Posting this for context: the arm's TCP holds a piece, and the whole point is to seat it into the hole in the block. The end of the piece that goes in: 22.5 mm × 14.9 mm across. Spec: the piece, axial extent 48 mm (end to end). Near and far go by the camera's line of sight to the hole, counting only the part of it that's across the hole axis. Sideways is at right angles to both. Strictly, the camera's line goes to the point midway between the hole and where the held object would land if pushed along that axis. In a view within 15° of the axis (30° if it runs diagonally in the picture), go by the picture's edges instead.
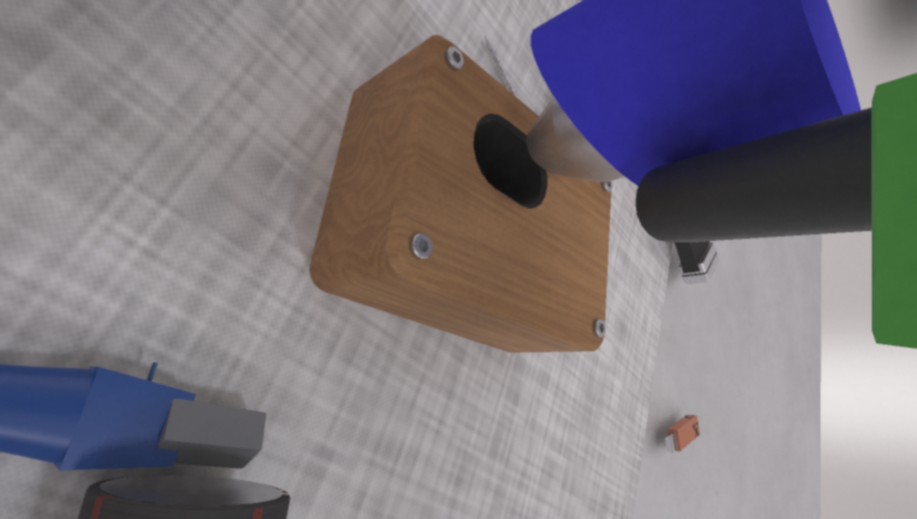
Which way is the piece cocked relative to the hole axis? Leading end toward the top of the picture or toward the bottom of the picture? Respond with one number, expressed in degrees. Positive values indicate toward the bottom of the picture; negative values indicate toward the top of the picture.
0.0
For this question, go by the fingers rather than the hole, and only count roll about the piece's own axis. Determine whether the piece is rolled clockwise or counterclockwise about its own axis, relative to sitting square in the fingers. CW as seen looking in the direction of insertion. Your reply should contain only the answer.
clockwise
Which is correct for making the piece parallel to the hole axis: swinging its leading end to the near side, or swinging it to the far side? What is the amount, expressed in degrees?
0.0°
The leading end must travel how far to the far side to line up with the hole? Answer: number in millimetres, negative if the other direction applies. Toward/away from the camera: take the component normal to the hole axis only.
-0.1
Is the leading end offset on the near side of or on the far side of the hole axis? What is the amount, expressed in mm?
0.1 mm to the far side
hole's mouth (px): (513, 162)
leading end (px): (544, 151)
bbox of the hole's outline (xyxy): [476, 118, 544, 204]
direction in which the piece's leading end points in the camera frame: [-0.70, 0.13, 0.71]
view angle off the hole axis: 54.2°
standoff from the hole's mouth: 8.2 mm
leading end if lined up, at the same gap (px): (544, 150)
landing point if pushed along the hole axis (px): (513, 162)
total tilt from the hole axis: 0.0°
